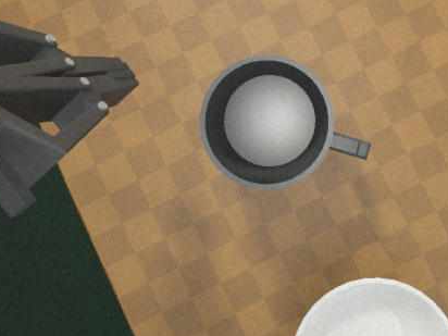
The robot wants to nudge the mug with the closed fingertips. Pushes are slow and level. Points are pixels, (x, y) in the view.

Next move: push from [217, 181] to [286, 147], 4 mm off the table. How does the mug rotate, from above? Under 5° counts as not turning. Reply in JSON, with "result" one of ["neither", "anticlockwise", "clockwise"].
{"result": "anticlockwise"}
